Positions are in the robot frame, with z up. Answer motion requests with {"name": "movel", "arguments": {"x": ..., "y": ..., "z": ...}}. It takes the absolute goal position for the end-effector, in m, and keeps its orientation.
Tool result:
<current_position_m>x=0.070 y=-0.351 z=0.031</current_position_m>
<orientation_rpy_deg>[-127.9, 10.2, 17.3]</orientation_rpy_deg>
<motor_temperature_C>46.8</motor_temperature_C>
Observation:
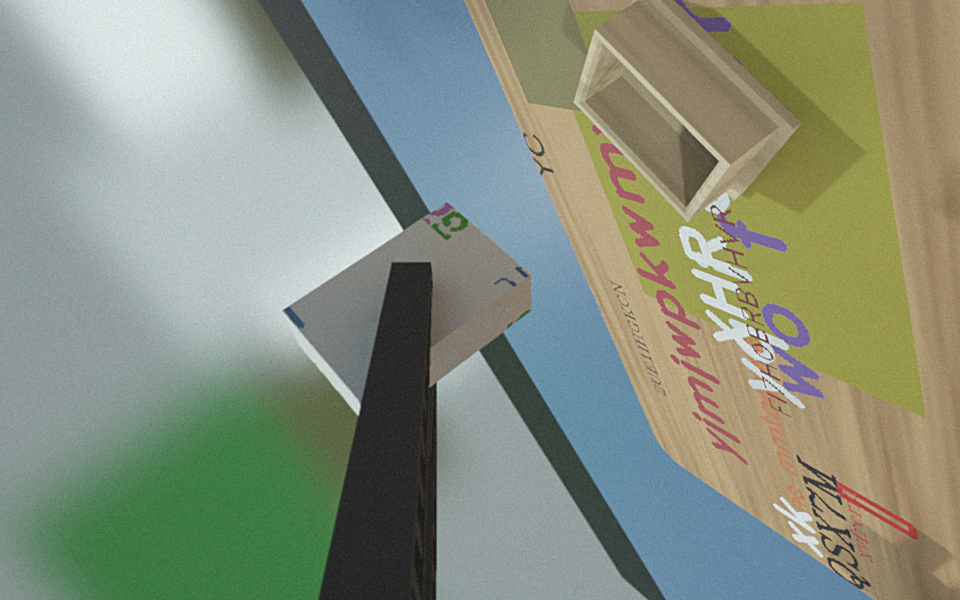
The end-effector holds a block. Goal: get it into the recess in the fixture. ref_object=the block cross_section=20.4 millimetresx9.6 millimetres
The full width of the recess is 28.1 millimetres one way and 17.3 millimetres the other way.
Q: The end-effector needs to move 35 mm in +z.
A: {"name": "movel", "arguments": {"x": 0.070, "y": -0.351, "z": 0.066}}
